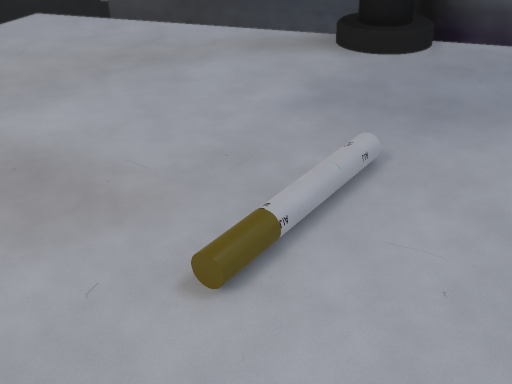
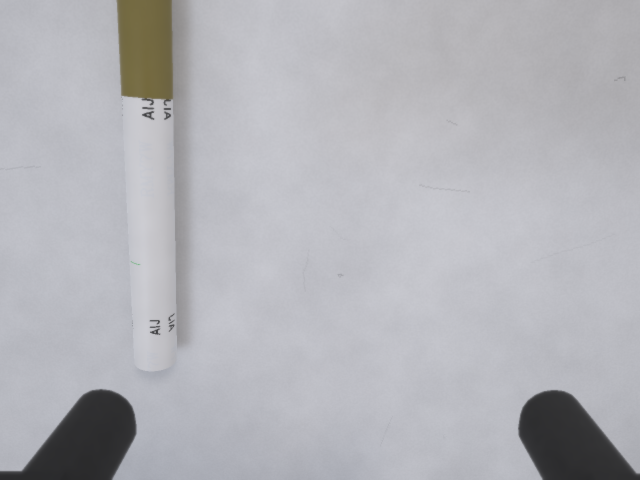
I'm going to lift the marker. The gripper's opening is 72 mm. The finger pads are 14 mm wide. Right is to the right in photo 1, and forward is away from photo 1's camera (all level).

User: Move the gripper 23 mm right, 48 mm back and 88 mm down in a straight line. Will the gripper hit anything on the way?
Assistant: No.
